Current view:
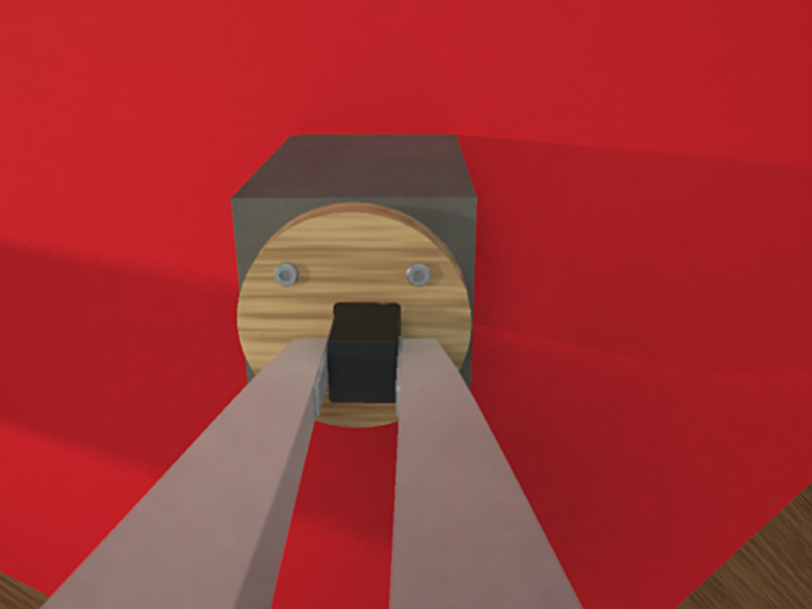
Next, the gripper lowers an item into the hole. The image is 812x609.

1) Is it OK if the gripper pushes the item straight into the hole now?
Yes. It's lined up and straight, so push it straight in.
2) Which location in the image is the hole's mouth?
[367, 333]
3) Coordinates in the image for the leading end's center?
[368, 332]
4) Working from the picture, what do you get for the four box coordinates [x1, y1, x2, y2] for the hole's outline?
[332, 302, 401, 363]
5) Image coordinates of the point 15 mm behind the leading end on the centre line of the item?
[364, 359]
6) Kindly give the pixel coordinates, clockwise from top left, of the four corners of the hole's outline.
[332, 302], [401, 302], [401, 363], [335, 363]
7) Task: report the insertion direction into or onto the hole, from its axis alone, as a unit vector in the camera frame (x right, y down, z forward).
[0.01, -0.36, 0.93]
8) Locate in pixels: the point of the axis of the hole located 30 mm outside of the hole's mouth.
[359, 392]
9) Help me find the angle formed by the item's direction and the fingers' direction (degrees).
3
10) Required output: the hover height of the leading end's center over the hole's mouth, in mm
0.2
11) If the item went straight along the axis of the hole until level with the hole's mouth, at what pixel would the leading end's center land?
[368, 332]
